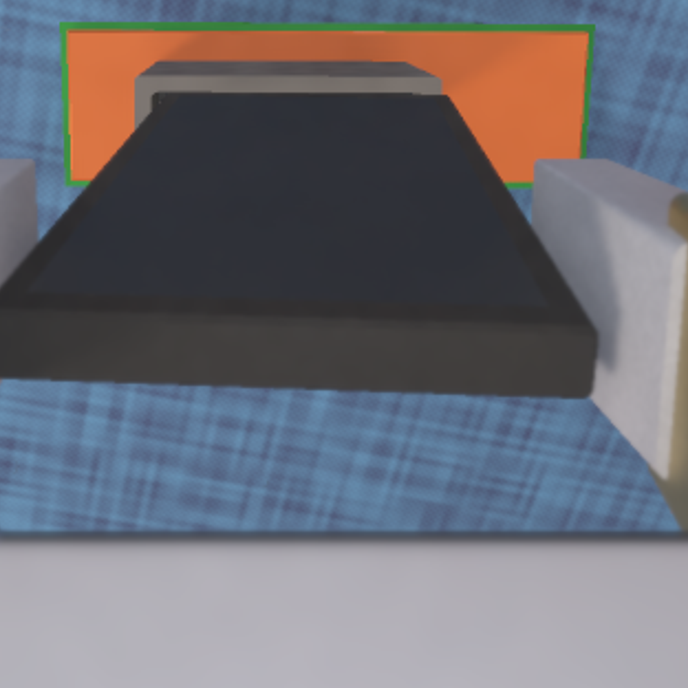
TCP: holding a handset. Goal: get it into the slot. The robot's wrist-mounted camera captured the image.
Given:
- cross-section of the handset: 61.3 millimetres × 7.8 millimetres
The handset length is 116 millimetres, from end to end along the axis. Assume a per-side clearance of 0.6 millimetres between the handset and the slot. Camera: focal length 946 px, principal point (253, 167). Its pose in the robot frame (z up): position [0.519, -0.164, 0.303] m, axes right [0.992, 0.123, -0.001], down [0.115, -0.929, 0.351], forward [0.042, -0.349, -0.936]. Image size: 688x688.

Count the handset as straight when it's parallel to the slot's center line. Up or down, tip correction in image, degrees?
Down 5°

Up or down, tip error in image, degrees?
Up 5°

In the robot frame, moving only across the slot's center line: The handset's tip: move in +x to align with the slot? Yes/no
no

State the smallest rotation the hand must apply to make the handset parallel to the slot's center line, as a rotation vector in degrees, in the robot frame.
[-5, 4, -1]

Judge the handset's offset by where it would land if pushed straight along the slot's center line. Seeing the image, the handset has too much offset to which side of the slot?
The right

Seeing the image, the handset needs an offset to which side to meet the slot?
The left

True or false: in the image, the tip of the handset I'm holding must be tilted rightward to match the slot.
False

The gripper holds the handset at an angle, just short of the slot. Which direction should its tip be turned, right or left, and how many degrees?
Left, 4 degrees

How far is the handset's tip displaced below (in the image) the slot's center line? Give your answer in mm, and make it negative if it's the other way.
-1.8

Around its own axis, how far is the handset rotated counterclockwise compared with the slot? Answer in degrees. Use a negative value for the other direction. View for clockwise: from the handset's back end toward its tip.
0

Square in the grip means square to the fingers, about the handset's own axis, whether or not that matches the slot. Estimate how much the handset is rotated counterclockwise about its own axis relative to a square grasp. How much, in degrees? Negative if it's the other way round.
0

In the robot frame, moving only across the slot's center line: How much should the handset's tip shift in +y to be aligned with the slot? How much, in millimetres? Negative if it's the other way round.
-2.2

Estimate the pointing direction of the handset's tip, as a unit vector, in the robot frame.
[0.09, -0.08, -0.99]
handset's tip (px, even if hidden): (306, 110)
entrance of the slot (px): (287, 112)
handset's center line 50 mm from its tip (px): (299, 173)
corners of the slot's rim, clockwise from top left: (150, 91), (425, 93), (424, 132), (151, 131)
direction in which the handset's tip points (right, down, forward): [0.08, -0.27, 0.96]

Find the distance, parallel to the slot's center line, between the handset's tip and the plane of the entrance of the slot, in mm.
Hard to tell from nearly end-on: probably 0 to 20 mm. A side view would help.
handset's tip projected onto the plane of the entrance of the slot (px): (303, 104)
